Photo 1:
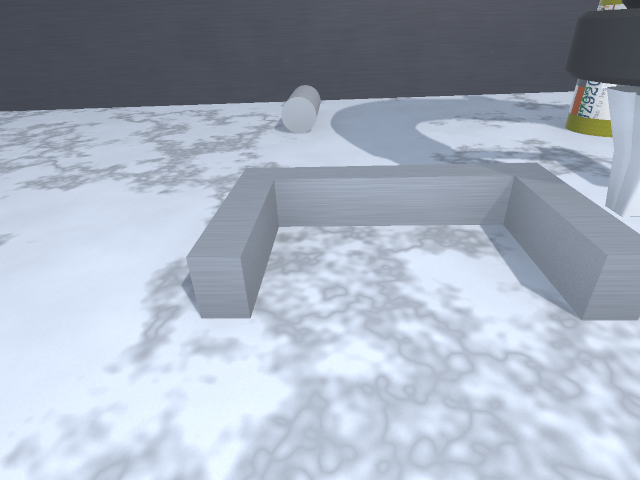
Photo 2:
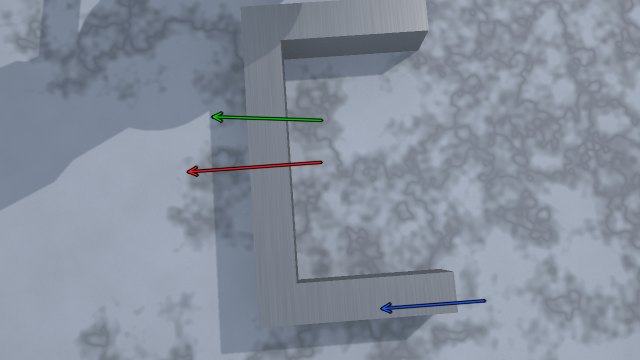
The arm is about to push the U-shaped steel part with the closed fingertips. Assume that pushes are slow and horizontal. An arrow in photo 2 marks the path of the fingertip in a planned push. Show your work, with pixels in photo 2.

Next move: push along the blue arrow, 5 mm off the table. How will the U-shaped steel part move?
Center of mass: (315, 160)
Path: (484, 300) to (382, 308)
Looking along the push, its line passes 79 mm left of the center of mass.
Pushing on the left turns it clockwise.
Answer: It slides, and turns clockwise by about 15° (seen from above).
